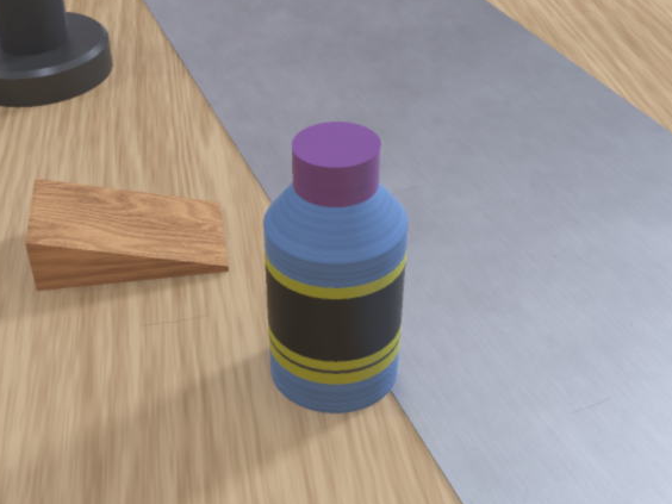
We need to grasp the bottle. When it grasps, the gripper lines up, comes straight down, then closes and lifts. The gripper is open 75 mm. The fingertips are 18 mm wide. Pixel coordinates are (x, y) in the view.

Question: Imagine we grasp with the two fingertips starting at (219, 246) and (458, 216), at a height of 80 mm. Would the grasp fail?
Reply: Yes
